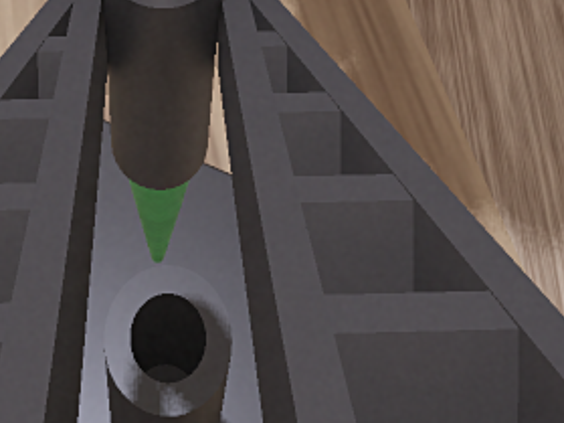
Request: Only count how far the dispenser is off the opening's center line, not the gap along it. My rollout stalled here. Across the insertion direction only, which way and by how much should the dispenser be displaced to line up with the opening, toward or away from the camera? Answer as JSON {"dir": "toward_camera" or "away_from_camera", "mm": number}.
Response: {"dir": "toward_camera", "mm": 4.9}

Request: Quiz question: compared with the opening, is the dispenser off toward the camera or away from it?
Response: Away from it

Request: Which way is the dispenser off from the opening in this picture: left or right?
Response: left

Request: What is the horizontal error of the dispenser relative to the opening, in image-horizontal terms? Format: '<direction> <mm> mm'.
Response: left 1.9 mm
